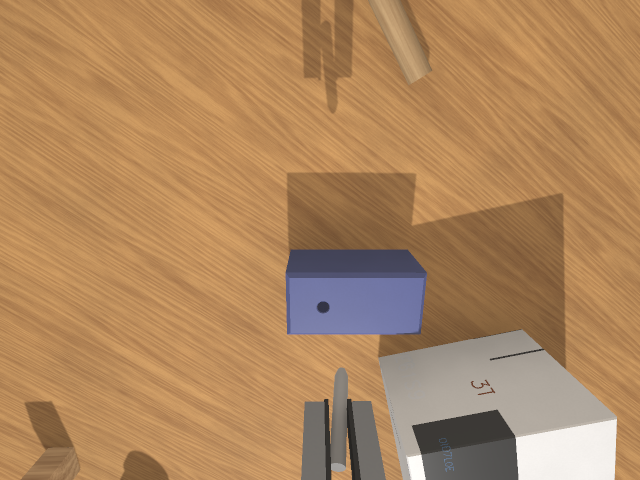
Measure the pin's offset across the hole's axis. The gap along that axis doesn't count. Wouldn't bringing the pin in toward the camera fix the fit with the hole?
Yes
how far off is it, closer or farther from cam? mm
farther, 5.2 mm
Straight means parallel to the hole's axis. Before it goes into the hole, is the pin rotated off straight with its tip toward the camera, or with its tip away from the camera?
It's rotated with its tip toward the camera.
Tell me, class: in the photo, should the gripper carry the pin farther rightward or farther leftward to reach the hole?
It should carry it farther leftward.
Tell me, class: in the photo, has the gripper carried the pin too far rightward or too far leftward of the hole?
It has carried it too far rightward.
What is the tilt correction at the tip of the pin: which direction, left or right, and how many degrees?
Left, 7°
